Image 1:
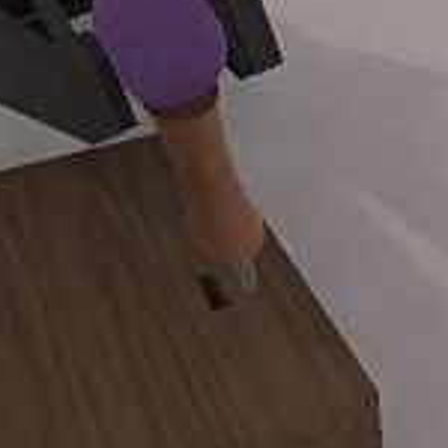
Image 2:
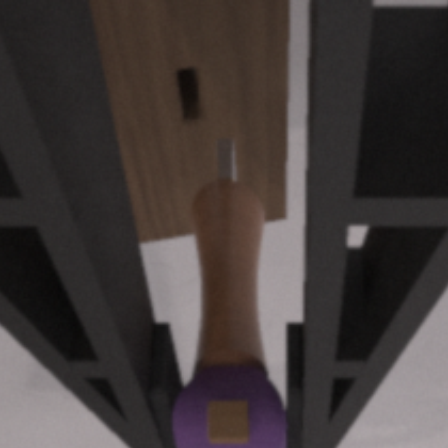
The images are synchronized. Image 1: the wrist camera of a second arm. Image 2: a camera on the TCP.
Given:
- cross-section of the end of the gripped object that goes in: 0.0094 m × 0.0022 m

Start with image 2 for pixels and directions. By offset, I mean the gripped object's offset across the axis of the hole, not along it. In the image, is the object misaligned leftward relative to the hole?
No

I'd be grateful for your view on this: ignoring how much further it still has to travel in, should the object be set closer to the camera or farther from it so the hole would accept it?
closer

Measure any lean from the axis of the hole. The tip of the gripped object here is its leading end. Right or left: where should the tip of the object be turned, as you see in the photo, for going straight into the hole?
left

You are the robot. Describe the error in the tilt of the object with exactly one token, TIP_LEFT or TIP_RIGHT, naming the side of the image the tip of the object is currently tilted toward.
TIP_RIGHT

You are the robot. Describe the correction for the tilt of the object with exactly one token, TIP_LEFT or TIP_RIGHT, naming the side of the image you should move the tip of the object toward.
TIP_LEFT
